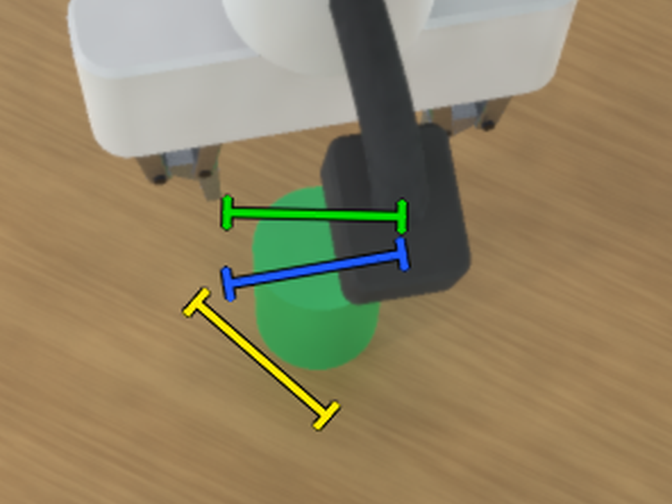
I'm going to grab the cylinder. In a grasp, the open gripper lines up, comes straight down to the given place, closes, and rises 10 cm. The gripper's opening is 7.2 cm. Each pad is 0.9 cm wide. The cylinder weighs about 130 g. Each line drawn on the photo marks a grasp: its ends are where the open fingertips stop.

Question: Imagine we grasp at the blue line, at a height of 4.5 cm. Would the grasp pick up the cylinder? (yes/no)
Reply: yes
